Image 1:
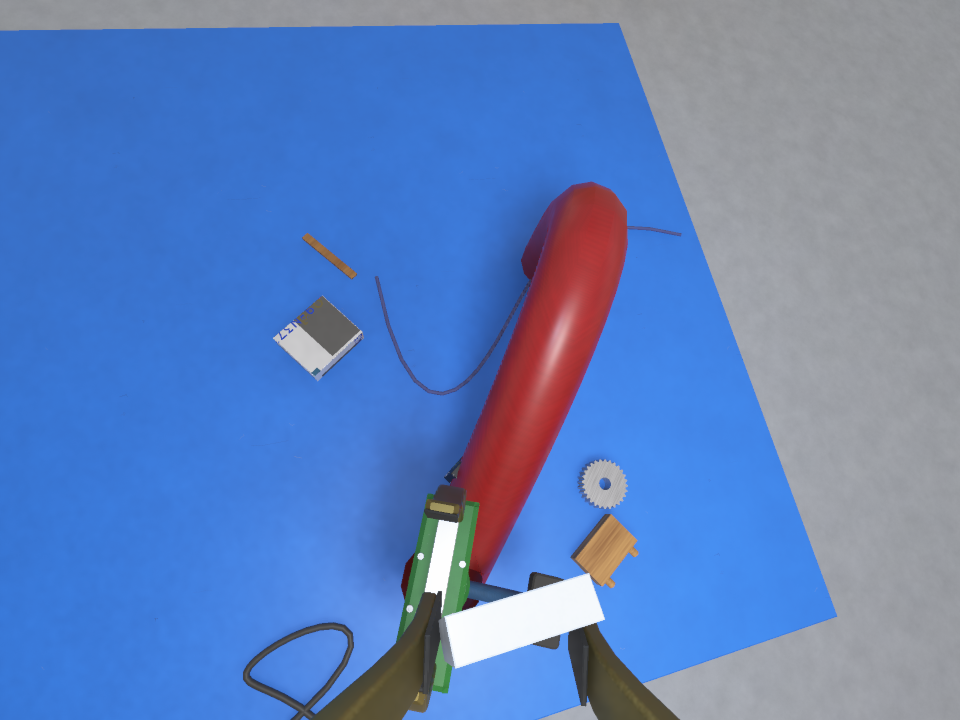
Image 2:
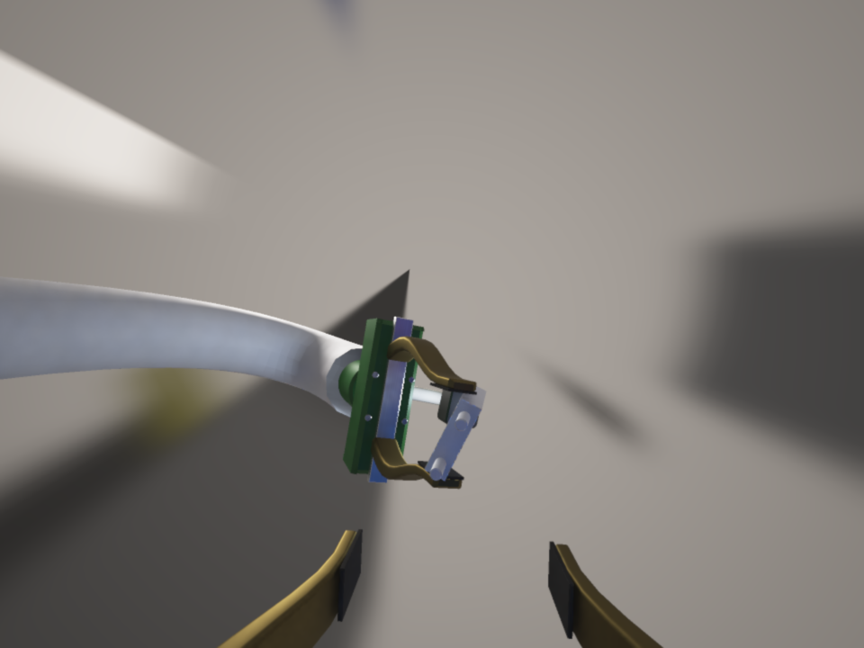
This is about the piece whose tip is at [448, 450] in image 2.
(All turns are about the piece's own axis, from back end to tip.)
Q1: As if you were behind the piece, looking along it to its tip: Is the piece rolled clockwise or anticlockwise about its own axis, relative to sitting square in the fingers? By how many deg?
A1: anticlockwise, 19°
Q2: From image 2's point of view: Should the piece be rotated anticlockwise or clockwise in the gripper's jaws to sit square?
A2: anticlockwise
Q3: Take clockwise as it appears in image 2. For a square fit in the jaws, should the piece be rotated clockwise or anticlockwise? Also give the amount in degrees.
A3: anticlockwise, 19°
